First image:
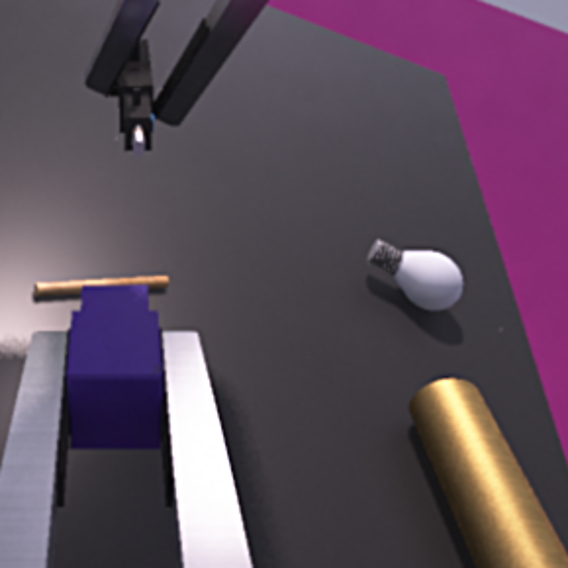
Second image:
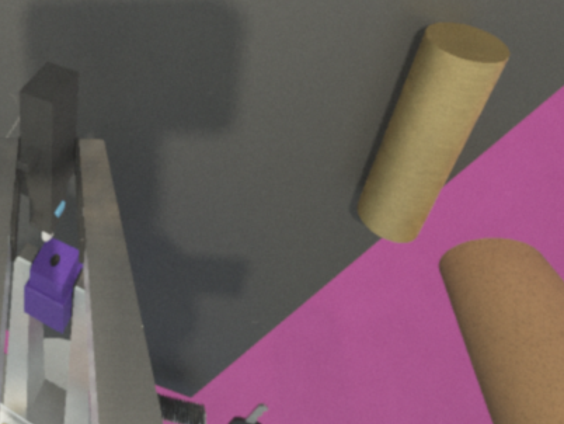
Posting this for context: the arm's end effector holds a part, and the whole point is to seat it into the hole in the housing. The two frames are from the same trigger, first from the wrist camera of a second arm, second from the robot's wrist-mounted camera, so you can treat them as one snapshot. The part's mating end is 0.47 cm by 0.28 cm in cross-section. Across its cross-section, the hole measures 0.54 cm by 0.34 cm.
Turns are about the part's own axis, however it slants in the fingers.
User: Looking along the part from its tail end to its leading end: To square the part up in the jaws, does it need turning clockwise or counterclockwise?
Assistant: Counterclockwise
